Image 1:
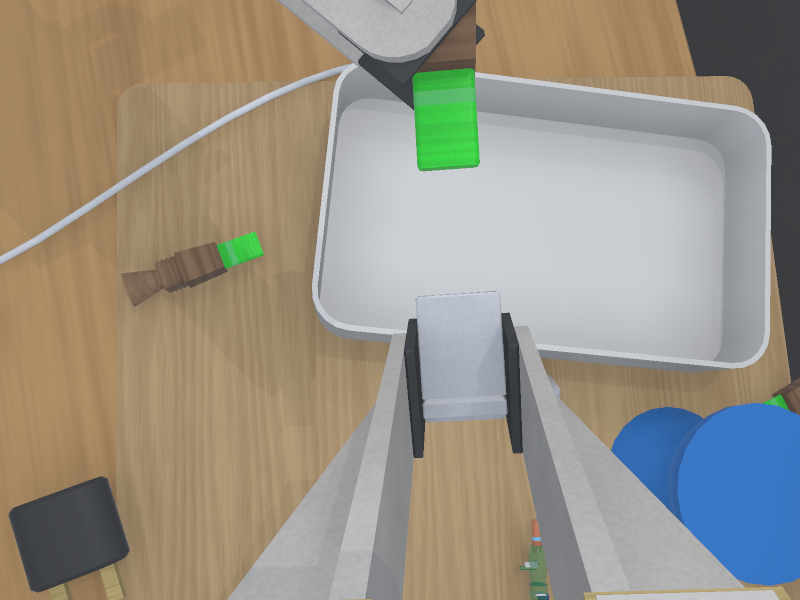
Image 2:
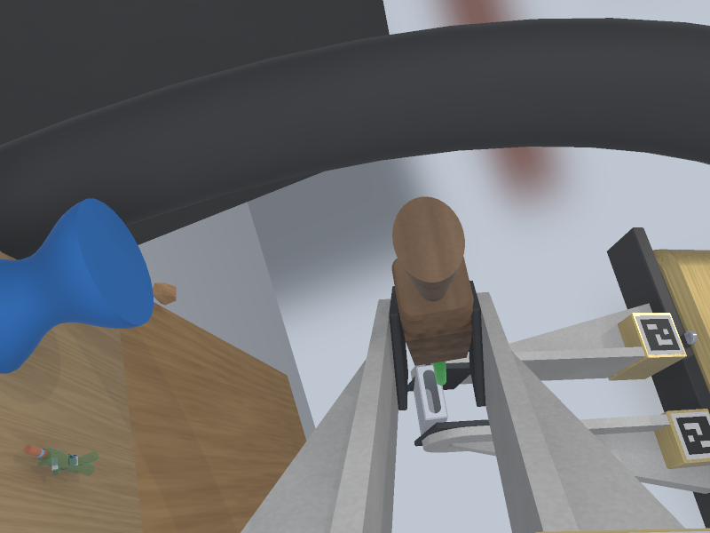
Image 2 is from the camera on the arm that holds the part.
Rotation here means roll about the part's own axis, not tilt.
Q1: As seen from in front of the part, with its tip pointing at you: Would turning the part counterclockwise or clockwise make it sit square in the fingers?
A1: Counterclockwise

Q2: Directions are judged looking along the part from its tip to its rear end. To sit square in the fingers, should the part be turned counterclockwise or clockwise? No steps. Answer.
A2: Counterclockwise

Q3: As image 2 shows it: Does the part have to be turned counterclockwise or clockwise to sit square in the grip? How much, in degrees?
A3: Clockwise, 6.2 deg

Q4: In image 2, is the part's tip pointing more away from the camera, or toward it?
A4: Away
